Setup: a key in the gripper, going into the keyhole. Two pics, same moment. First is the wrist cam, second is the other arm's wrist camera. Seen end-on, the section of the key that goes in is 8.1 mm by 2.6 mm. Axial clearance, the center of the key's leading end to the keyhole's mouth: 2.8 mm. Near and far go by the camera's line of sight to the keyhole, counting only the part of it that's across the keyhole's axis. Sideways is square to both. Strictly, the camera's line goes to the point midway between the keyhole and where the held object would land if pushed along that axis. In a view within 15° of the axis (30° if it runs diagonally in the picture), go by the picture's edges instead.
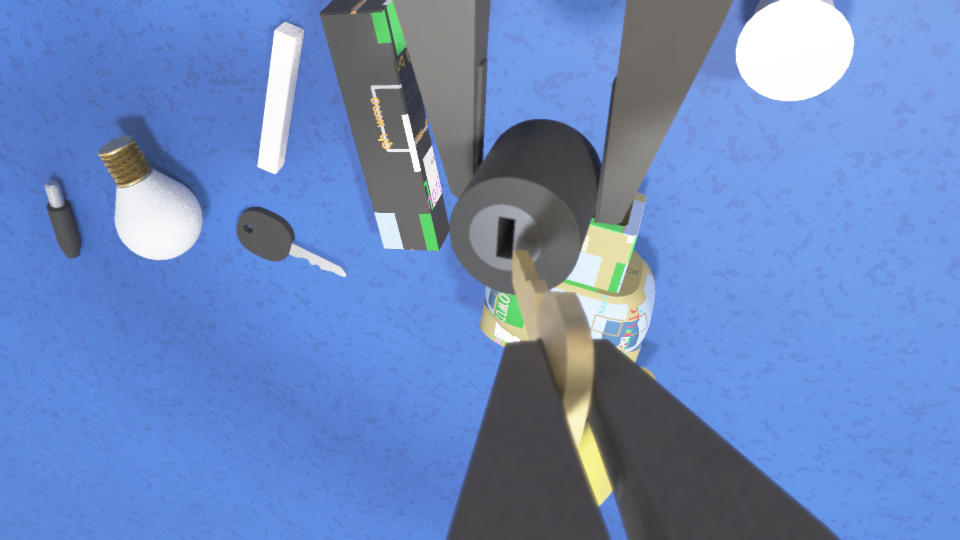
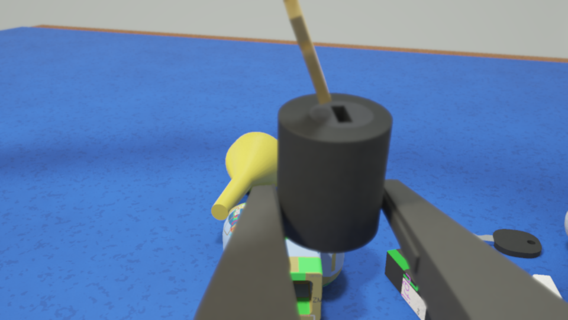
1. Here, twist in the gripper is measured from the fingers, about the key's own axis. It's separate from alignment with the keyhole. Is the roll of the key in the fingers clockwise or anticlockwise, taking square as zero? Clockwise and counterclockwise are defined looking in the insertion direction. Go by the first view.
clockwise
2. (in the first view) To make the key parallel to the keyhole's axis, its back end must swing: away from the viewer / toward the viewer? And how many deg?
away, 12°
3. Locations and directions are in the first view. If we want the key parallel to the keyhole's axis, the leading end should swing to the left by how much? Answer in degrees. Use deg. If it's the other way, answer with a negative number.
-18
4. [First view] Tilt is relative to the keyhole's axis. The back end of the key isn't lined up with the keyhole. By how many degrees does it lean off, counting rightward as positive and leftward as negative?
+18°
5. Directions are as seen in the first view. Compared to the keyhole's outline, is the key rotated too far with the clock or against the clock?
with
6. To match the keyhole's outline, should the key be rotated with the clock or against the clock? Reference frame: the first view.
against
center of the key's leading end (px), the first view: (520, 255)
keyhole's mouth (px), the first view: (505, 238)
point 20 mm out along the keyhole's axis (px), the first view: (477, 295)
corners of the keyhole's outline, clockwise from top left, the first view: (498, 216), (515, 219), (512, 259), (495, 256)
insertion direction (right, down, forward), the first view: [0.27, -0.51, 0.82]
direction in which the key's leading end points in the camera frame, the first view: [-0.09, -0.45, 0.89]
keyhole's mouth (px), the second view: (341, 114)
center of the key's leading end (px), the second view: (325, 100)
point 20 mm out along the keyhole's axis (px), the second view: (348, 23)
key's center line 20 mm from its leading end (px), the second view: (296, 18)
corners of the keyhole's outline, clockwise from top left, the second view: (330, 106), (344, 105), (353, 122), (338, 123)
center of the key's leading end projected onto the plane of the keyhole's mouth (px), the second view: (324, 111)
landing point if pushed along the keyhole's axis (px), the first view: (523, 248)
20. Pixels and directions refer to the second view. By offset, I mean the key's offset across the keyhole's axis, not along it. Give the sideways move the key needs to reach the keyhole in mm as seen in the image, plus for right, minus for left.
+3.8 mm
